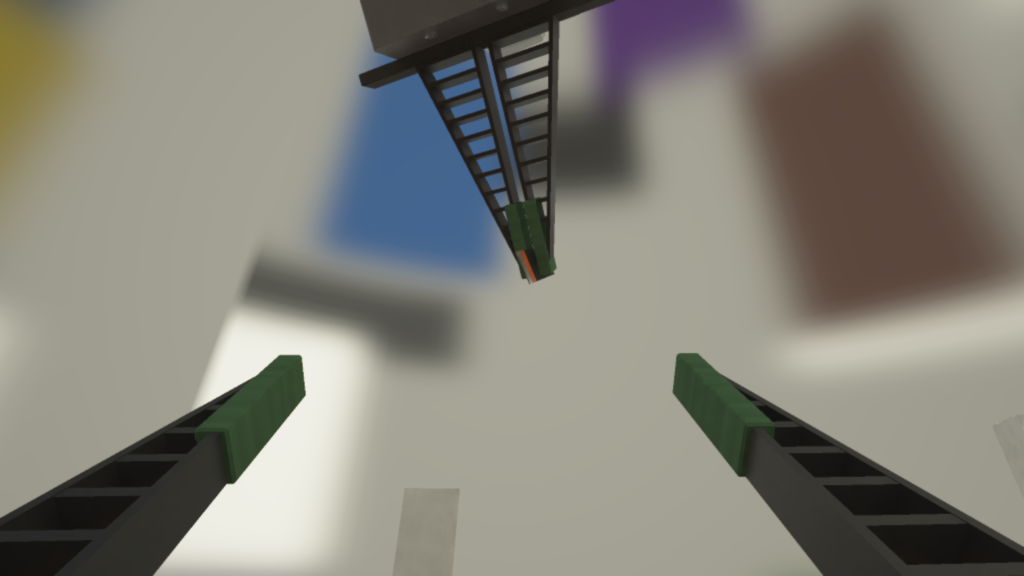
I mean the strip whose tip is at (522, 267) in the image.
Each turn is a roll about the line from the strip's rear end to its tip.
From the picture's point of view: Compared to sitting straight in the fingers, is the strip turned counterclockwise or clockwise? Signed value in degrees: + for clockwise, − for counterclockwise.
-12

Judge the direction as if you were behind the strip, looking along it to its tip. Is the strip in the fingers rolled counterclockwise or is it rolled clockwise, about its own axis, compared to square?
clockwise
